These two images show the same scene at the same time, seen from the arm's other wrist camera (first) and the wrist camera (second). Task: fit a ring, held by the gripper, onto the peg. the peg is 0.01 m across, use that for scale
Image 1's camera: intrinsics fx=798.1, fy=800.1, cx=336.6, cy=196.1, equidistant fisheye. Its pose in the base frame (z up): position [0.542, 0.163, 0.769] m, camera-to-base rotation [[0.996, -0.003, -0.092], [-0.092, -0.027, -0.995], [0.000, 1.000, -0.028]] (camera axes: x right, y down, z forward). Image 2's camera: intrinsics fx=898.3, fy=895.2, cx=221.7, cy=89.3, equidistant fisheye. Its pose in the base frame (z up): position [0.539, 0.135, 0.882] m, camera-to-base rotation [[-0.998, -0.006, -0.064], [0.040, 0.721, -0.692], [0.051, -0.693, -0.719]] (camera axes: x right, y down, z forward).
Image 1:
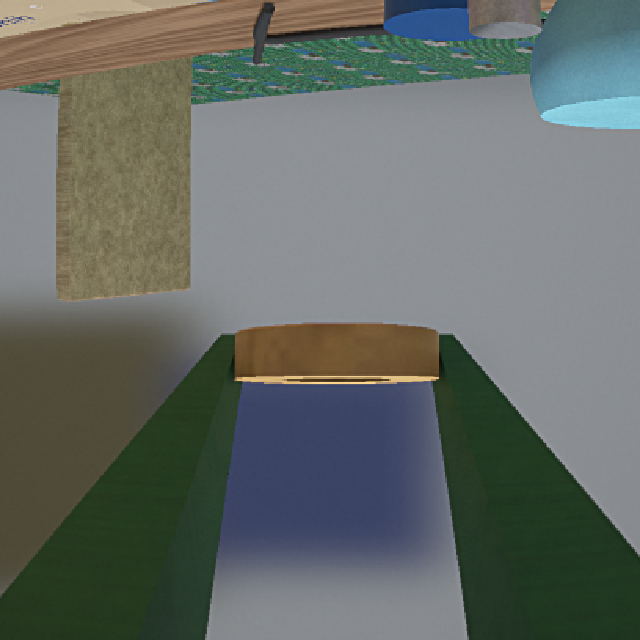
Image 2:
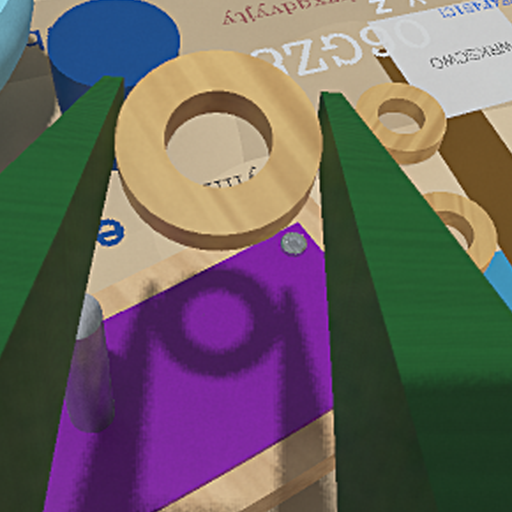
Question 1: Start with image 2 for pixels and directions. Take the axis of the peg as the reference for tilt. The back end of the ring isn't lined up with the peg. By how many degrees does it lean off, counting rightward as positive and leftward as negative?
-2°
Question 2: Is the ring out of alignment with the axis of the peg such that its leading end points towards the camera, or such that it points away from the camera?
Away
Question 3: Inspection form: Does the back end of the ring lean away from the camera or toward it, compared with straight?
The back end leans 14° toward the camera.
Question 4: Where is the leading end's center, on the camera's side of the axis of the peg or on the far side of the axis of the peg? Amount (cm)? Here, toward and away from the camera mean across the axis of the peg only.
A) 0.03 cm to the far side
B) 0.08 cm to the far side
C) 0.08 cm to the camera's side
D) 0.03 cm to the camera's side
B
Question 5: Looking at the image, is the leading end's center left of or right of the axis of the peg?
Right
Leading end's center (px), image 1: [336, 333]
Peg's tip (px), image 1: [505, 30]
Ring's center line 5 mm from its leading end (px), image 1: [337, 370]
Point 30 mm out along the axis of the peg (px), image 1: [508, 252]
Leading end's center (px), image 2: [217, 158]
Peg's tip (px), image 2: [74, 314]
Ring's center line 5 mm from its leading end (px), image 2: [218, 142]
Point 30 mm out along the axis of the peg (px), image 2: [57, 215]
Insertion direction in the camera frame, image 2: [-0.05, 0.69, 0.72]
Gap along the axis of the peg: 4.13 cm
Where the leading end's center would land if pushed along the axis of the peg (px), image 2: [206, 305]
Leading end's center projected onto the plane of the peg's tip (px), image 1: [336, 35]
